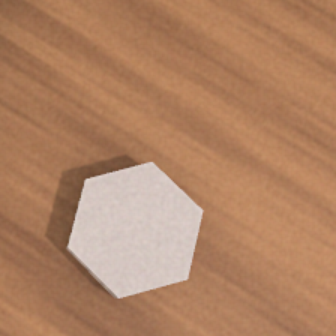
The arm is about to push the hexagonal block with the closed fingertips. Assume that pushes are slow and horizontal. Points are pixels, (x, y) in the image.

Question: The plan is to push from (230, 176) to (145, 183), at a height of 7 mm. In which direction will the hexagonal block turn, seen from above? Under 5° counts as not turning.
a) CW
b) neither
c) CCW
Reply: c

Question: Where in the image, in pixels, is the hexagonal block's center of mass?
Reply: (133, 230)
